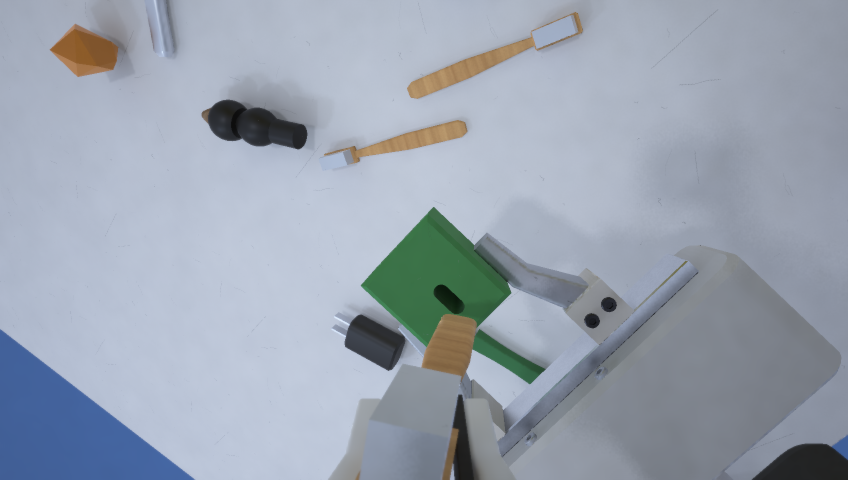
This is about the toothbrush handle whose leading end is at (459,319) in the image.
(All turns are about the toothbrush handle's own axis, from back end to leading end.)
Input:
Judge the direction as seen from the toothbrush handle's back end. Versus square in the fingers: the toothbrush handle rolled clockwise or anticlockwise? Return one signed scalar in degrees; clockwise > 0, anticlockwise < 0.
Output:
10
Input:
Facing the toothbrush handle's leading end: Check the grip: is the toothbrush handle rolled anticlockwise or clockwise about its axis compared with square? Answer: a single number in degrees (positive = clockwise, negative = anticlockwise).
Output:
-10
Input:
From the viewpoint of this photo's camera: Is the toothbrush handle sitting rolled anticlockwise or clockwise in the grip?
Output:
Clockwise
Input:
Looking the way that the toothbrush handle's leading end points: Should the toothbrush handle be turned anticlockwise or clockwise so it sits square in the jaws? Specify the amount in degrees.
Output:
Anticlockwise, 10°
